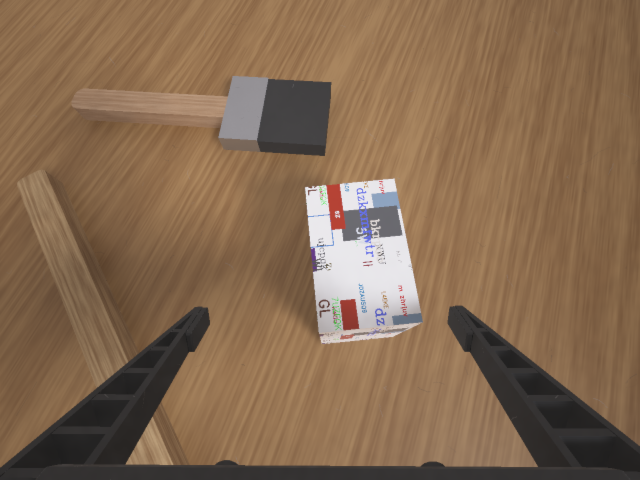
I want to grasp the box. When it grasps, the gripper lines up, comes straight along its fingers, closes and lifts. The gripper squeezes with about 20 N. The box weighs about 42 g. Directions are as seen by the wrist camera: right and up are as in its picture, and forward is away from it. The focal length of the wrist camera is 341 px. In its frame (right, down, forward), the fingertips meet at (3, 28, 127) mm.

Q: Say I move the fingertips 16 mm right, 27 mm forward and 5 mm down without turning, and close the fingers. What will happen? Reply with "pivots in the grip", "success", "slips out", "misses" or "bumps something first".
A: success

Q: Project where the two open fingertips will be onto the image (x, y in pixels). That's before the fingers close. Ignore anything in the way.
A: (264, 313) and (461, 313)

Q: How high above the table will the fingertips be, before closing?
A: 43 mm

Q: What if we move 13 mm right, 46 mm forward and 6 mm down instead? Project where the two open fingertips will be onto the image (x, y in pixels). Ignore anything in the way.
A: (264, 308) and (439, 307)

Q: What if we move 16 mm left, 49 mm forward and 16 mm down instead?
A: (209, 326) and (381, 325)

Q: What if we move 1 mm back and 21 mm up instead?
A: (208, 258) and (449, 256)

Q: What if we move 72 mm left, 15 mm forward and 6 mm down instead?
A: (49, 320) and (260, 319)
